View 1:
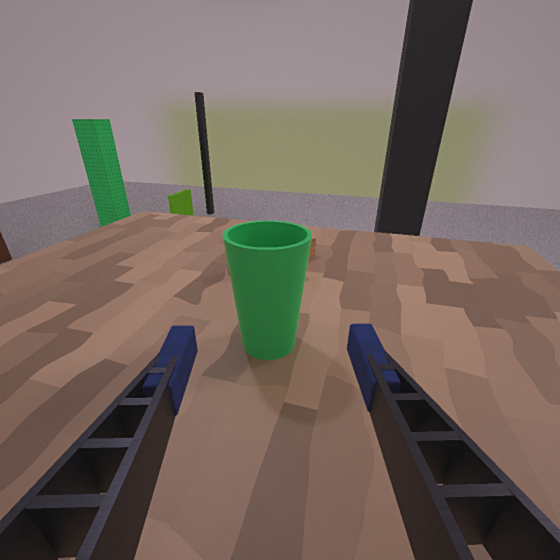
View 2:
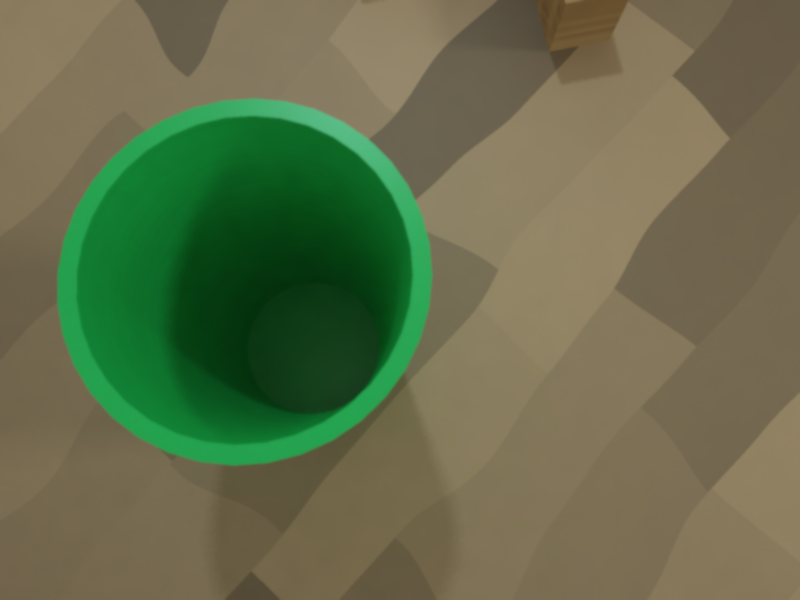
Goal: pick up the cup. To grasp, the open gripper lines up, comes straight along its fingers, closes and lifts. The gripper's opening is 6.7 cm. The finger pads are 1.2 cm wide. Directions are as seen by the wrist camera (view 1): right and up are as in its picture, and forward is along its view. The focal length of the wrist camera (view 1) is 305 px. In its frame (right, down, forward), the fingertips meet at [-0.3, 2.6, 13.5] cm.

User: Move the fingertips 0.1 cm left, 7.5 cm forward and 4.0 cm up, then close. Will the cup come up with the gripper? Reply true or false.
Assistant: false

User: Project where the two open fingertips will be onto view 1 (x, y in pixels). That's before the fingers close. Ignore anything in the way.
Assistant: [224, 259] and [322, 258]

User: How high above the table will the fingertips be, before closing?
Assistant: 9.6 cm
